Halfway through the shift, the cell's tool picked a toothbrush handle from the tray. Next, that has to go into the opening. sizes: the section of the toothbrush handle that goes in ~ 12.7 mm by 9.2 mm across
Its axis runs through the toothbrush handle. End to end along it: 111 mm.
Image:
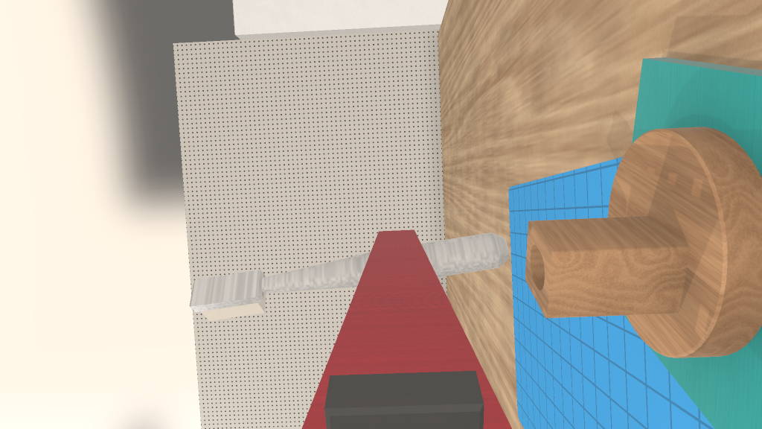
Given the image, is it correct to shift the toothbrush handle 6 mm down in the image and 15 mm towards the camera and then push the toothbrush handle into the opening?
No. Swing the toothbrush handle's tail end 6° up in the image and 3° towards the camera, pivoting on its leading end. Roll it 30° counterclockwise, as seen from its tail end. Then make that move, and guide it straight in.
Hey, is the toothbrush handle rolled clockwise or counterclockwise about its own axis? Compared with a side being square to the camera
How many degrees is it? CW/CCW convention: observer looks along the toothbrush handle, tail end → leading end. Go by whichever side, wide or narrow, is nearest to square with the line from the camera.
Counterclockwise, 34°
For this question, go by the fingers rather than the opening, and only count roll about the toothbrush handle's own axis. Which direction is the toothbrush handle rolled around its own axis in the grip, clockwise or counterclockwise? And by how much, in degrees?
Clockwise, 30°
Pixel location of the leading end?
(506, 248)
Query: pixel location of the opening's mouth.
(537, 267)
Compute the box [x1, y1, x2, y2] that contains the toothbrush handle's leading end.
[503, 237, 509, 259]
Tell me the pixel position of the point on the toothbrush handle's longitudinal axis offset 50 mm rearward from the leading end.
(361, 270)
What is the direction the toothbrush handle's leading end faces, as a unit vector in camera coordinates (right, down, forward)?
[0.99, -0.16, -0.07]
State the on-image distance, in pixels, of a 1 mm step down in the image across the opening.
3.3
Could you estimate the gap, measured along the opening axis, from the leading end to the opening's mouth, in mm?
6 mm
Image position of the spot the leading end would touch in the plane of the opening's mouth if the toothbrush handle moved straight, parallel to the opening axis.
(523, 247)
